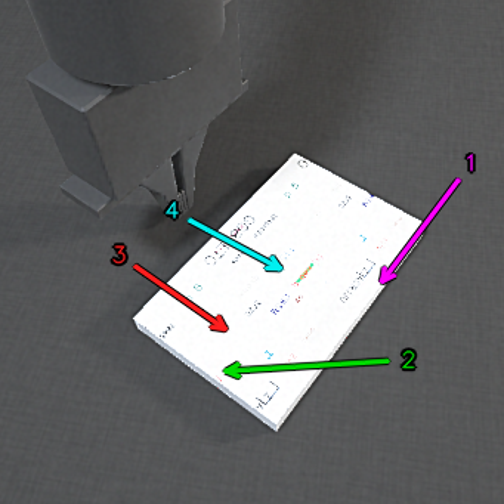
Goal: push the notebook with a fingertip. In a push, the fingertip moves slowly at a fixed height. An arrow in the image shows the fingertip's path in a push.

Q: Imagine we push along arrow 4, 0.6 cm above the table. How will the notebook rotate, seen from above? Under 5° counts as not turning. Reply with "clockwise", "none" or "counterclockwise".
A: none
